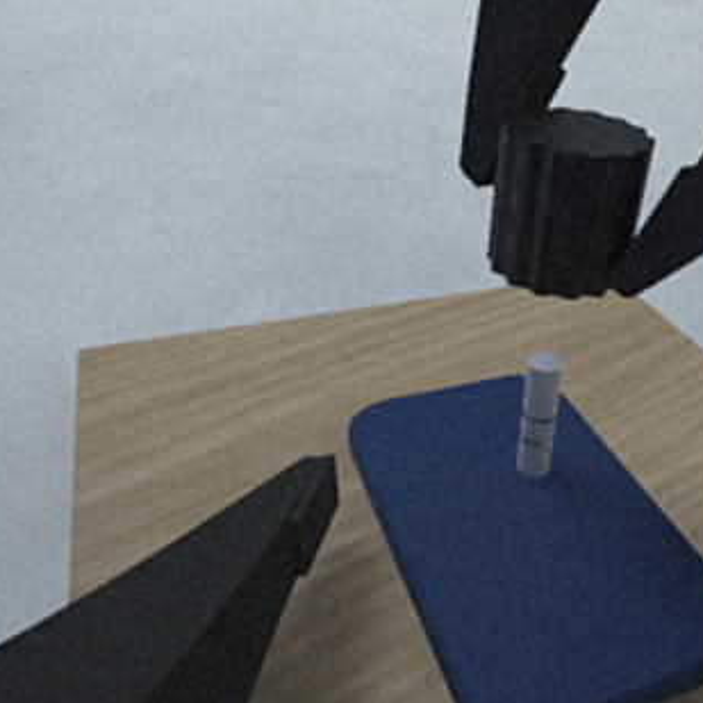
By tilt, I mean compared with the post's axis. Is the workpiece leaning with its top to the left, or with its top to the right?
Top to the right
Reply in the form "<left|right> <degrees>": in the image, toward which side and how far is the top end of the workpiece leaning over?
right 2.1
